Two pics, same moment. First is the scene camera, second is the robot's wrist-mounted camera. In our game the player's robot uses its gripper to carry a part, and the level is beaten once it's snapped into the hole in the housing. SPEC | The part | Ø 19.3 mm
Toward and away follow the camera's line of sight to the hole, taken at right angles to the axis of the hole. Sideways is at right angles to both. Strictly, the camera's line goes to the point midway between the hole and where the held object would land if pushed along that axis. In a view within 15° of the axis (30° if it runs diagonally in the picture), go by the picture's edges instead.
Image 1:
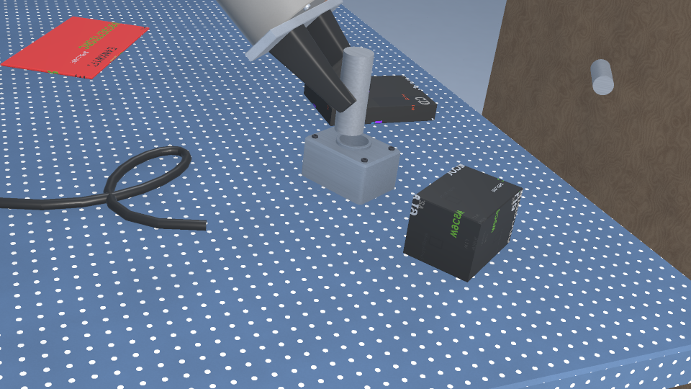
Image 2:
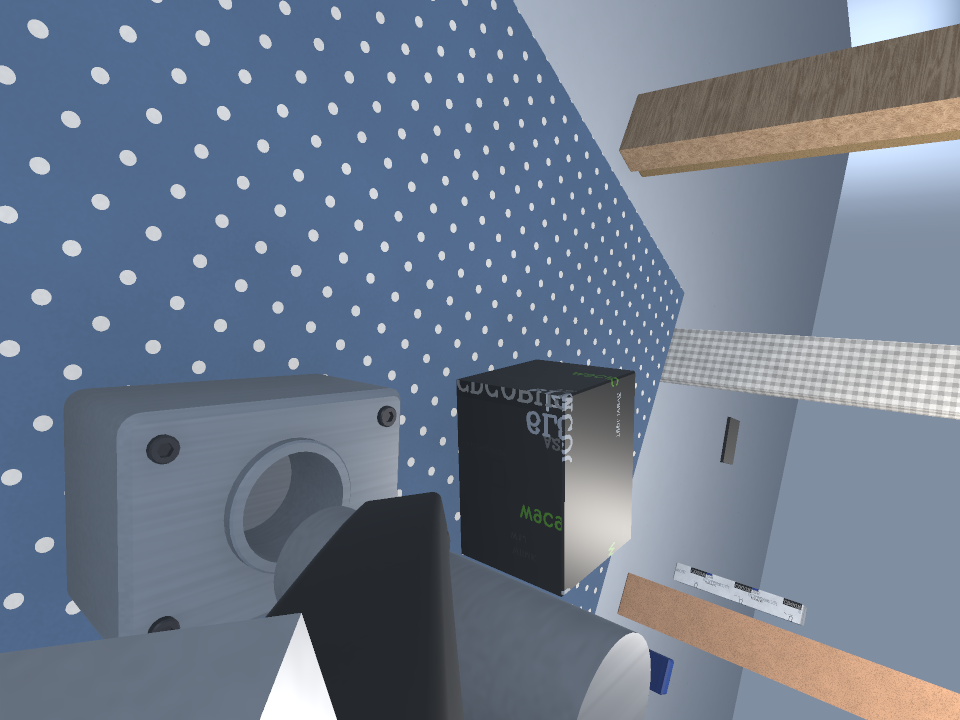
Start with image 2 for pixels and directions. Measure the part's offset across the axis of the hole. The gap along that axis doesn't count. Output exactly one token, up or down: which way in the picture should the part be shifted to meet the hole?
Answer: up

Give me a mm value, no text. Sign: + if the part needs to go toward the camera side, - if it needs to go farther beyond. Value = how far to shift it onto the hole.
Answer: 4.3

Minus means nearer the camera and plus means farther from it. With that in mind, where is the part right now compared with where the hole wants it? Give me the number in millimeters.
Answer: +4.3 mm

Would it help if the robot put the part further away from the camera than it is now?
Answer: No
